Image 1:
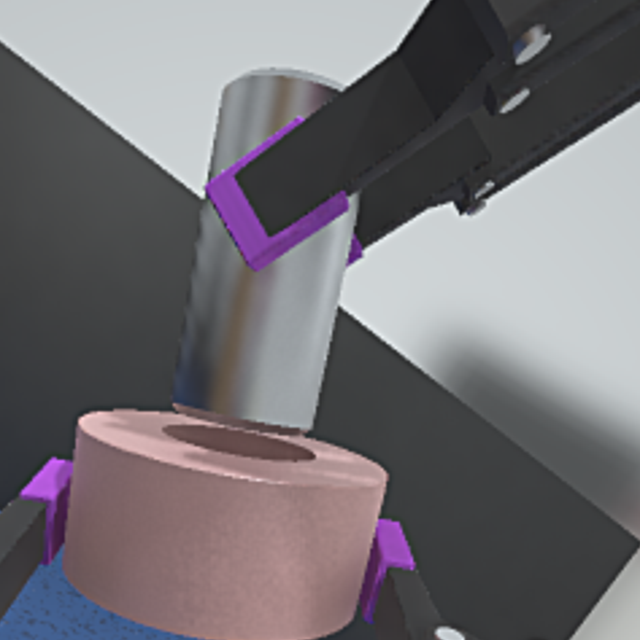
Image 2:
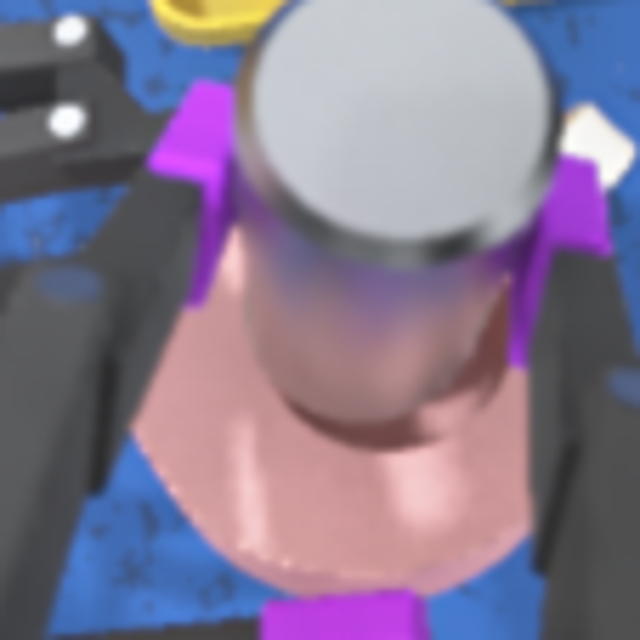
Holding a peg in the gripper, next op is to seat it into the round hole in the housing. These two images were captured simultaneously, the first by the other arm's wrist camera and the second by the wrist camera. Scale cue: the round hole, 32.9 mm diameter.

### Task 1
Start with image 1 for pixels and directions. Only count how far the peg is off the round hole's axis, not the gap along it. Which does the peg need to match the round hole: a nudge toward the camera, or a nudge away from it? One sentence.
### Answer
It needs a nudge away from the camera.
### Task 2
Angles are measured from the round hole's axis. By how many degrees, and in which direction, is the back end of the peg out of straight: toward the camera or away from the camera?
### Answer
3.9°, away from the camera
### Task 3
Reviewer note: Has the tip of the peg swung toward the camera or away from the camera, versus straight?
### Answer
The tip has swung 3.9° toward the camera.
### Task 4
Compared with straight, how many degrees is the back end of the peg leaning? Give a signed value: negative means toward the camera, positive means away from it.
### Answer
+3.9°
